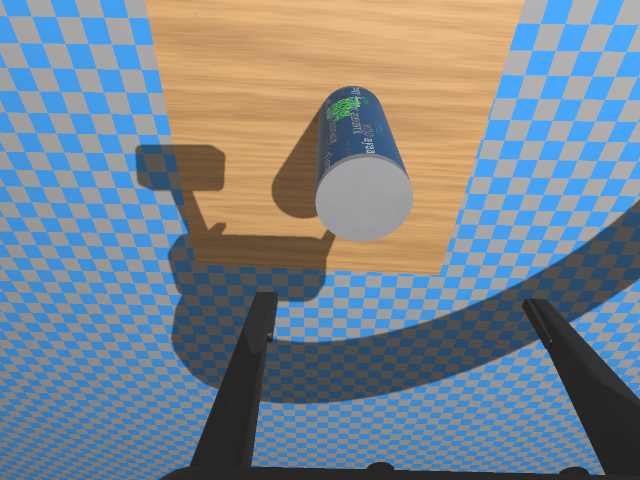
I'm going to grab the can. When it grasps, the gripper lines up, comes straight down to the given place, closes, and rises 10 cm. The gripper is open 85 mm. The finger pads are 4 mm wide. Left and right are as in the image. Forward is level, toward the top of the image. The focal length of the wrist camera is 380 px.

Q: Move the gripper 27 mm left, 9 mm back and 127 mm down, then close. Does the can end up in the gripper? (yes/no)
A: no

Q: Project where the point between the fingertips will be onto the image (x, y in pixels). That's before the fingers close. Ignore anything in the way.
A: (324, 164)

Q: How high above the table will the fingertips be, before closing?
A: 92 mm

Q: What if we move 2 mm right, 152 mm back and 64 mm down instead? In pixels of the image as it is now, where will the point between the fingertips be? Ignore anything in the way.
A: (362, 384)

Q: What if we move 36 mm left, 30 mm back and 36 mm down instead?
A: (303, 287)

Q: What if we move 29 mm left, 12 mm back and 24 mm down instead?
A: (318, 277)

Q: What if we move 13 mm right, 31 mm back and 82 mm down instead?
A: (393, 234)

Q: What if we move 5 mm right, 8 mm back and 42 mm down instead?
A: (393, 243)

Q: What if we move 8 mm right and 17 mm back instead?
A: (416, 331)

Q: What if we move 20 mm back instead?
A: (393, 336)

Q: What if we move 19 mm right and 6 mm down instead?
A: (450, 286)
